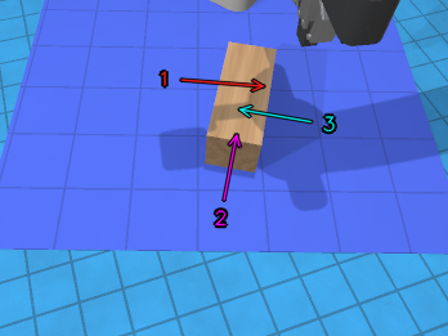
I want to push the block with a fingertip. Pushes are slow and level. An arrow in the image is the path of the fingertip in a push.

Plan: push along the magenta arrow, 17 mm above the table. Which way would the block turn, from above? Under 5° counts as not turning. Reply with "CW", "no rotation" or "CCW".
no rotation
